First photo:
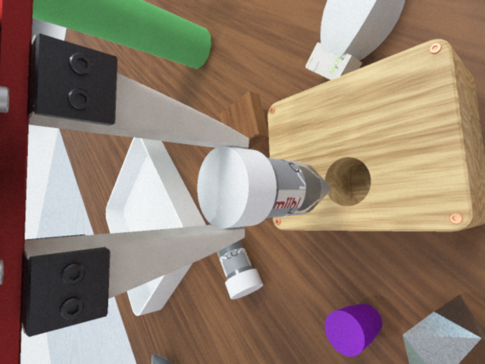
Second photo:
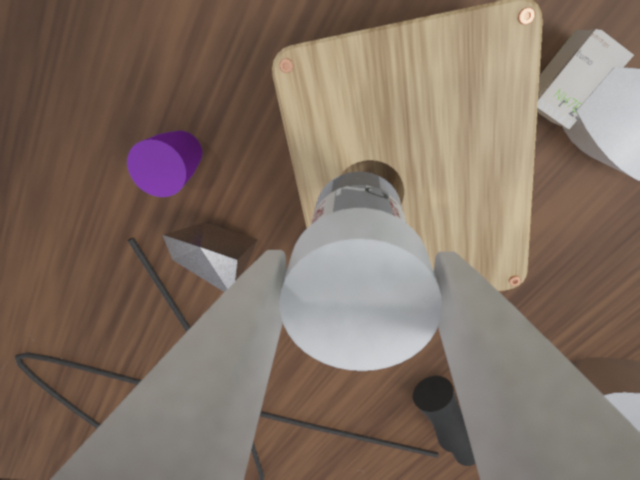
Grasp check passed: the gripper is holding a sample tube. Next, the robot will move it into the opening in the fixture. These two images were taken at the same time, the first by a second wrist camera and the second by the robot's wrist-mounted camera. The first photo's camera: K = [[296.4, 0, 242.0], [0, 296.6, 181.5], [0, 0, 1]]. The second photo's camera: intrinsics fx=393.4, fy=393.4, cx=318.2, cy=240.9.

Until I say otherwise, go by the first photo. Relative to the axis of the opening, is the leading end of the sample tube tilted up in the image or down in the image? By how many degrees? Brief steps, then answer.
Leading end at (324, 188)
50 mm back along its center line: (258, 187)
If it were straight, that would be at (259, 184)
The difference has a component of 3.4 px down in the image
At about 2.41 px/mm, that's 3.4 / 2.41 = 1.4 mm
Its back end leans asin(1.4 / 50) = 2° that way, so its leading end points up in the image
=> 2 degrees up
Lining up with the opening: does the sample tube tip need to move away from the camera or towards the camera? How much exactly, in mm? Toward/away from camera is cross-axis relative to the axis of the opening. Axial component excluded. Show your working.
The first photo: leading end at (324, 188), opening at (346, 181)
The second photo: leading end at (357, 187), opening at (368, 194)
Let g be the gap along the axis, d the offset away from the first photo's camera, and s the offset downward in the first photo
s ≈ 4.8 mm
In the first photo it looks 10.4 mm out along the axis: 0.47 g + 0.88 d - 0.03 s = 10.4
In the second photo it looks -3.1 mm out along the axis: 0.36 g - 0.91 d - 0.19 s = -3.1
Solving: g = 10.3 mm, d = 6.5 mm
=> 6.5 mm towards
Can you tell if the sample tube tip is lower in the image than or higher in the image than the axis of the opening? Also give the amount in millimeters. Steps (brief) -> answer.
Leading end at (324, 188), opening at (346, 181)
Gap along the axis ≈ 10.2 mm
Pushed straight in, it lands at (334, 189)
Its miss has a component of 8.8 px down in the image
Scale that way ≈ 1.84 px/mm
Offset = 8.8 / 1.84 = 4.8 mm
=> 4.8 mm lower
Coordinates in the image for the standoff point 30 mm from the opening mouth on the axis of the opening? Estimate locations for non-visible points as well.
(314, 178)
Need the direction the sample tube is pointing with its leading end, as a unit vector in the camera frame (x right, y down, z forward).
[0.74, 0.02, 0.67]
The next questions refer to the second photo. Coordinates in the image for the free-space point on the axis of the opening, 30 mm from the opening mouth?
(374, 229)
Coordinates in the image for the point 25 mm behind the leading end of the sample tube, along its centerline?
(357, 216)
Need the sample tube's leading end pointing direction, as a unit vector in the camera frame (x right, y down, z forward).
[0.08, -0.46, 0.89]
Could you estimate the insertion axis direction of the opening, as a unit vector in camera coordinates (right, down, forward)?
[0.05, -0.46, 0.88]
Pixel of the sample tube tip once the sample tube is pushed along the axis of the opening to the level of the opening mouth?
(356, 177)
